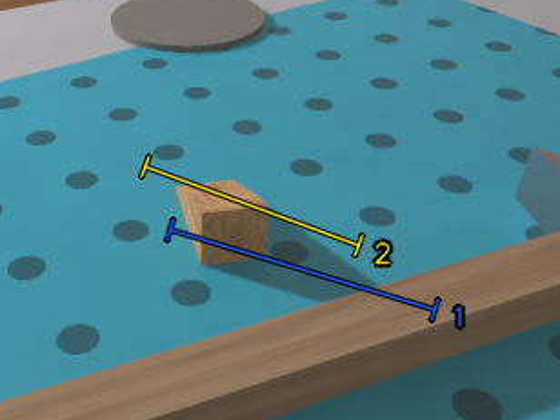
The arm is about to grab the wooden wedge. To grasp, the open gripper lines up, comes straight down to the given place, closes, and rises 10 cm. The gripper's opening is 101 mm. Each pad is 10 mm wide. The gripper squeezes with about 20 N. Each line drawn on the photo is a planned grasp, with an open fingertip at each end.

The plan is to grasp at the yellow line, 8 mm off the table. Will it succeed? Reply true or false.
false
